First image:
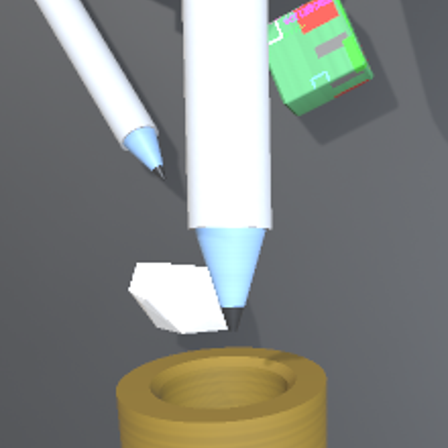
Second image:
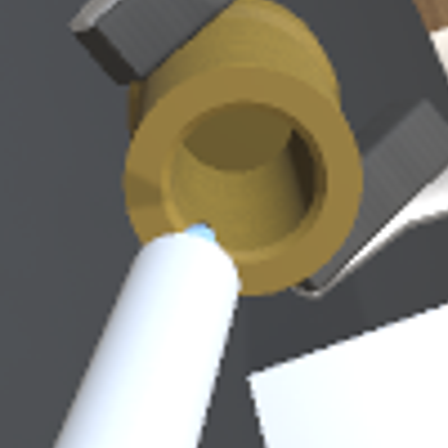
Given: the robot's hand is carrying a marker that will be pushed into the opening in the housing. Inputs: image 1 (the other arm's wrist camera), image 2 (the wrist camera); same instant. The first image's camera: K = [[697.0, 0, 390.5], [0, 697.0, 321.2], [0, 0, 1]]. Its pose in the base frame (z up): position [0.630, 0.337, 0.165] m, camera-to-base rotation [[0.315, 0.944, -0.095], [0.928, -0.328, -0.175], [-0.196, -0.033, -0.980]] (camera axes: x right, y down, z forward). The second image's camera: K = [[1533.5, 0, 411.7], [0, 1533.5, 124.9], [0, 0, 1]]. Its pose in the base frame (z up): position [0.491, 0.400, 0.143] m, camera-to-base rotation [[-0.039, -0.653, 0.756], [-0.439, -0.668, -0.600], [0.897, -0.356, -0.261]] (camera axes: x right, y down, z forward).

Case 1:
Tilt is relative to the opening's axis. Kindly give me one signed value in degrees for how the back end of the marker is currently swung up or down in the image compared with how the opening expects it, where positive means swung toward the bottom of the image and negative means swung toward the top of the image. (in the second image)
+9°
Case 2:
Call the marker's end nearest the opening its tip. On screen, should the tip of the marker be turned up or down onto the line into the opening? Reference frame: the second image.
down
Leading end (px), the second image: (204, 225)
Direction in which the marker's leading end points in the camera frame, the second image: [0.02, -0.35, 0.94]
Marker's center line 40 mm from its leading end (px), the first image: (226, 41)
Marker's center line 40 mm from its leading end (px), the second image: (138, 414)
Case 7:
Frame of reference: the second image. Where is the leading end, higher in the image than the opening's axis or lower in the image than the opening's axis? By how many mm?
Lower, 4 mm
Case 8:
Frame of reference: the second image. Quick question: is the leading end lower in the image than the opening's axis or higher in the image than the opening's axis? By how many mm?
Lower, 4 mm
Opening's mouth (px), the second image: (244, 183)
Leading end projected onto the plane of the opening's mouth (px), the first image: (234, 364)
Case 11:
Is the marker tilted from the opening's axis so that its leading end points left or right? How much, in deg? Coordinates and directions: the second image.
Right, 9 degrees
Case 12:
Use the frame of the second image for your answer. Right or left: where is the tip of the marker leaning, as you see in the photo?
right
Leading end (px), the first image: (232, 331)
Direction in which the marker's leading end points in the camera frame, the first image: [0.01, 1.00, 0.07]
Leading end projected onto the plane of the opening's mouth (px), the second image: (203, 214)
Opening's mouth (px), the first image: (224, 379)
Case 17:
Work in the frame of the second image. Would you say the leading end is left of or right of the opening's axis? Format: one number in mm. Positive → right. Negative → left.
-5
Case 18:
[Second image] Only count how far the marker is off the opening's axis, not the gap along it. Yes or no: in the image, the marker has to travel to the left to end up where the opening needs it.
No
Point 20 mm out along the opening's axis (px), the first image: (217, 232)
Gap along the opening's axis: 5 mm
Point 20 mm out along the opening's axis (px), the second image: (250, 229)
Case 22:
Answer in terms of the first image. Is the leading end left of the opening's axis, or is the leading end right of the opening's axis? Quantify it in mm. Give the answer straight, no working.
Right, 1 mm
